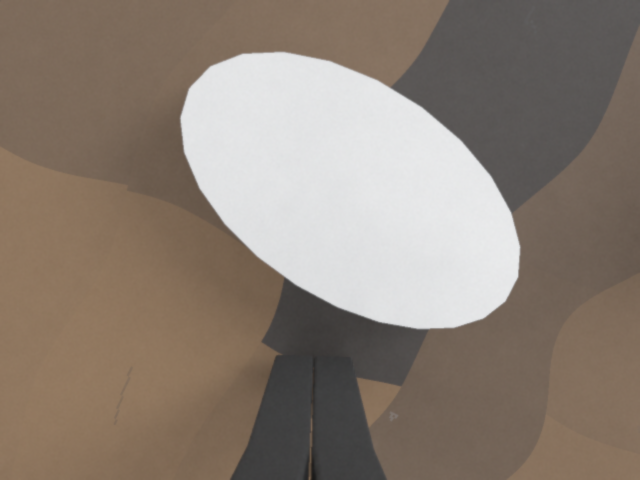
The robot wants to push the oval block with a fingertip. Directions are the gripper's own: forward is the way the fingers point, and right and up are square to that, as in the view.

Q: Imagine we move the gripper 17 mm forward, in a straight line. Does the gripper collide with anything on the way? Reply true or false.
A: true
